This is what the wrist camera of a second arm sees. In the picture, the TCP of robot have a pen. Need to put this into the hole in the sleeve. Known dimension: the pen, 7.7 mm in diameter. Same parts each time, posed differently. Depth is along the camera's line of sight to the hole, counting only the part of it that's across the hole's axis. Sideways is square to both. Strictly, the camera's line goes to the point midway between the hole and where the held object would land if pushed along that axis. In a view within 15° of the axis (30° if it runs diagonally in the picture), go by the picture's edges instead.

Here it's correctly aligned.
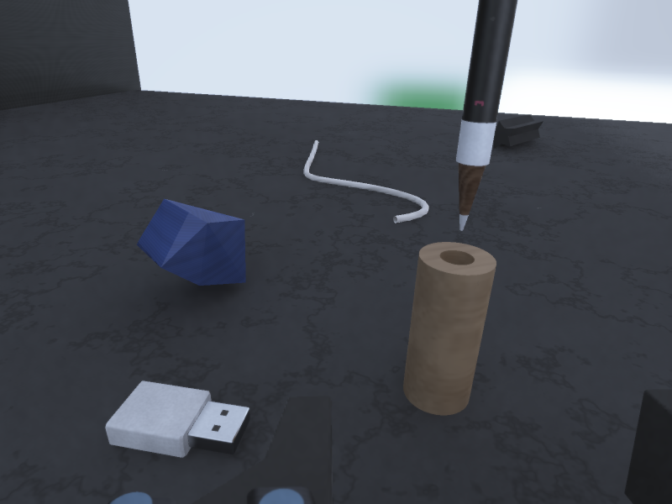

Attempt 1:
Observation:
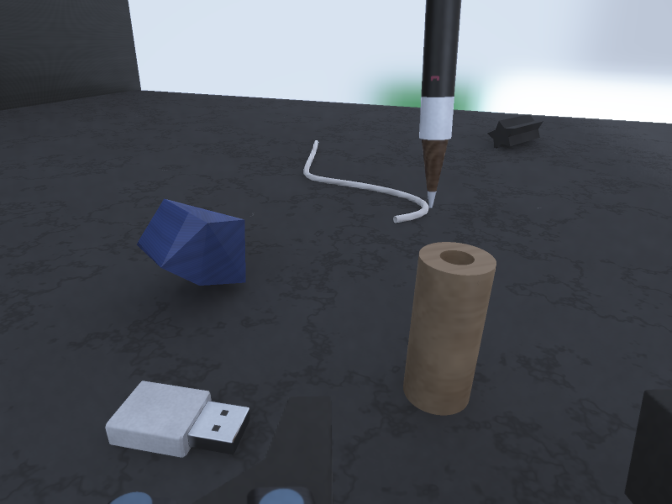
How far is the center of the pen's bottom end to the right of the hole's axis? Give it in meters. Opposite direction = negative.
-0.0084

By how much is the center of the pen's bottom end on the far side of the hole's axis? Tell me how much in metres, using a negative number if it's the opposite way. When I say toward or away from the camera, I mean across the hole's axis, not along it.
0.0021

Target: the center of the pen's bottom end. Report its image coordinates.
(430, 207)

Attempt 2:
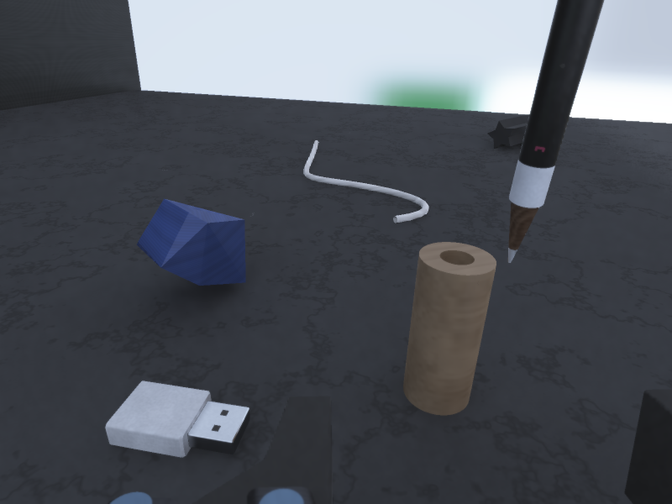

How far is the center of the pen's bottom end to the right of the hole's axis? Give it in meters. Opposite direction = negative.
0.0128

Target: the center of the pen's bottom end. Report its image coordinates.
(509, 262)
